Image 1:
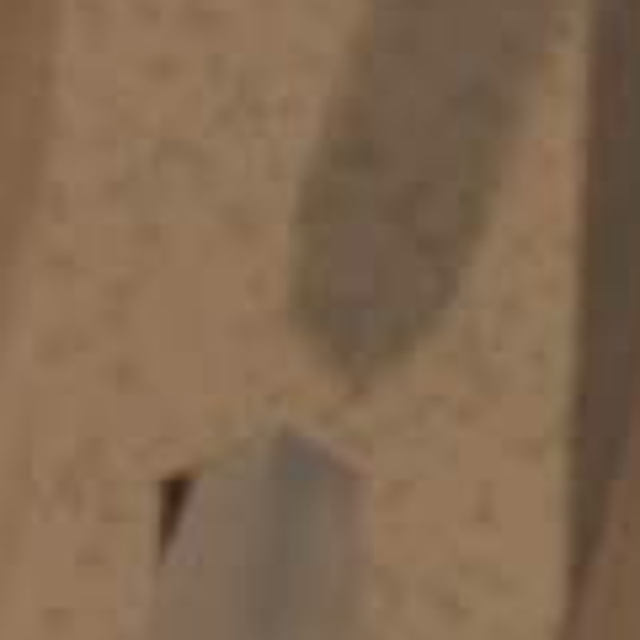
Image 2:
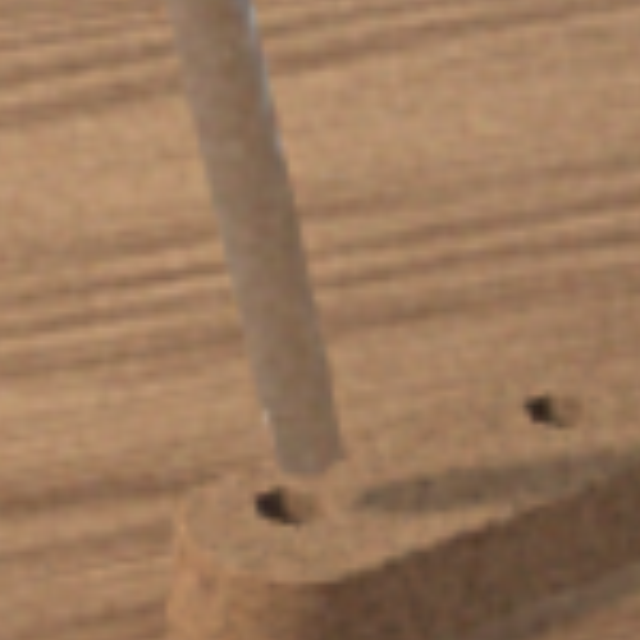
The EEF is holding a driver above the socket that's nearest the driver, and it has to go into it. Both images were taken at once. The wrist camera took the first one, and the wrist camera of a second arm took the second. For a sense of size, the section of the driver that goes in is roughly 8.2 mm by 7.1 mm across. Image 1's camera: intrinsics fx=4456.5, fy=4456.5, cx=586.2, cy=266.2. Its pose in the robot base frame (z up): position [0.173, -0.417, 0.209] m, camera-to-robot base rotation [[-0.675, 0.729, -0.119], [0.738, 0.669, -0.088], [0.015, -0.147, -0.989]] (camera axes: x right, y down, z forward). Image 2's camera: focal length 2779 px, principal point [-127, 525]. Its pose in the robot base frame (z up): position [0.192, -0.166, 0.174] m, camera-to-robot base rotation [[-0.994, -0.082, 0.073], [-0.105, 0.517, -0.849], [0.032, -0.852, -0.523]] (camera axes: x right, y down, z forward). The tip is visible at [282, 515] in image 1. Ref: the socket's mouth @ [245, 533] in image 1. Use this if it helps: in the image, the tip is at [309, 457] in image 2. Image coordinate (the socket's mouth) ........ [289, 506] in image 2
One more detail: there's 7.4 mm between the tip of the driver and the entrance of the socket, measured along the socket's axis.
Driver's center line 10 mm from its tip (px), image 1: [265, 582]
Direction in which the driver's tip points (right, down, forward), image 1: [0.00, -0.21, 0.98]
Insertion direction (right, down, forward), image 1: [-0.02, 0.15, 0.99]
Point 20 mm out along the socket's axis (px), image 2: [309, 349]
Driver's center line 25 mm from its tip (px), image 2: [271, 285]
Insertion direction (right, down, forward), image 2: [-0.03, 0.85, 0.52]
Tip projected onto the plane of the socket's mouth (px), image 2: [302, 514]
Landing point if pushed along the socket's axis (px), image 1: [291, 531]
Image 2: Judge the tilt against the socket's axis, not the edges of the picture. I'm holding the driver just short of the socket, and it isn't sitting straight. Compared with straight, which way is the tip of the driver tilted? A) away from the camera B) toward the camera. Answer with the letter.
A
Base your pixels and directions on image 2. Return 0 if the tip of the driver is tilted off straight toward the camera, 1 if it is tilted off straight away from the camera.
1
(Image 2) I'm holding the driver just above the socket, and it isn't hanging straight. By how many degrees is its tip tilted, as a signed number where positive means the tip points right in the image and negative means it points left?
14°
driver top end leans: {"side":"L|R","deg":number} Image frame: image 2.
{"side":"L","deg":14}
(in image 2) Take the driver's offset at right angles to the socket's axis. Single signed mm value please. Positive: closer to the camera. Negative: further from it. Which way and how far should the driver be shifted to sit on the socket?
-1
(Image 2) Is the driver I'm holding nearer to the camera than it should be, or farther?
It's nearer than it should be.
